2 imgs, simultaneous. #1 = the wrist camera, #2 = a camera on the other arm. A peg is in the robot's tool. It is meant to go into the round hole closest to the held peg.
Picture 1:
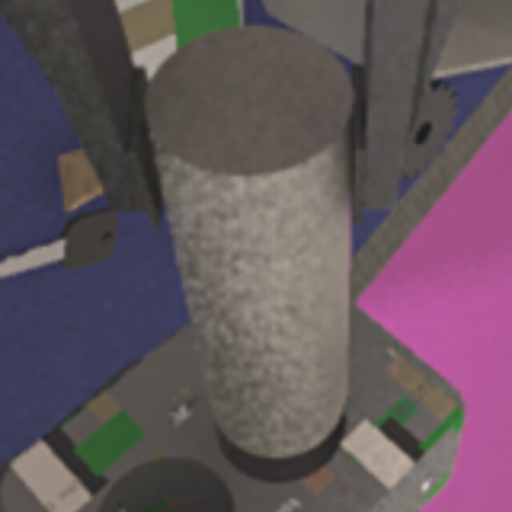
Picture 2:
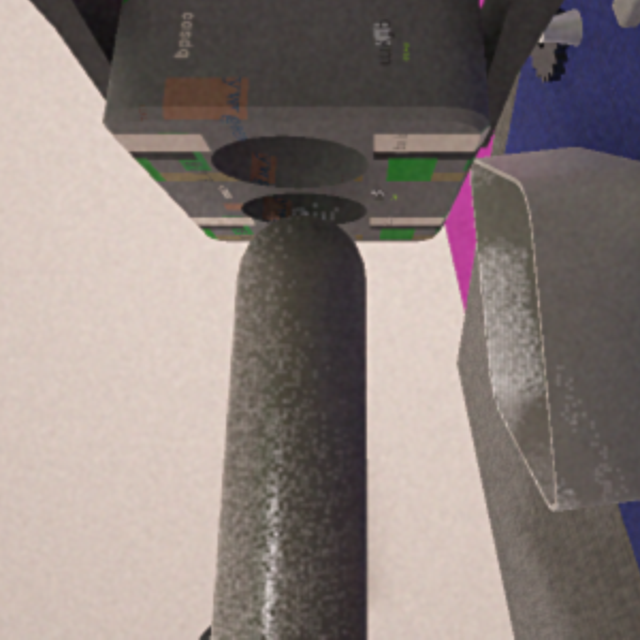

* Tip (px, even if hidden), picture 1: (280, 416)
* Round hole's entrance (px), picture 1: (280, 419)
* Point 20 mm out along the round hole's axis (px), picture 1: (276, 376)
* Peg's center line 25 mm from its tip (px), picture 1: (275, 360)
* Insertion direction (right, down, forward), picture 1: [-0.01, 0.62, 0.78]
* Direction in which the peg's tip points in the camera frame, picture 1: [-0.01, 0.62, 0.78]
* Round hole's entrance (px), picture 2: (304, 211)
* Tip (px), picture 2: (304, 218)
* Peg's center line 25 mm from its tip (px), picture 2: (300, 330)
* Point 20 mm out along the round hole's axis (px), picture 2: (301, 299)
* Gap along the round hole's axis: 2 mm
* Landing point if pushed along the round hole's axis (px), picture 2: (304, 211)
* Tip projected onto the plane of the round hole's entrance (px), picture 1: (281, 419)
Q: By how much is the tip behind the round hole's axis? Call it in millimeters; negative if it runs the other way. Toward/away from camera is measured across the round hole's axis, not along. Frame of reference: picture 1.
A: 0
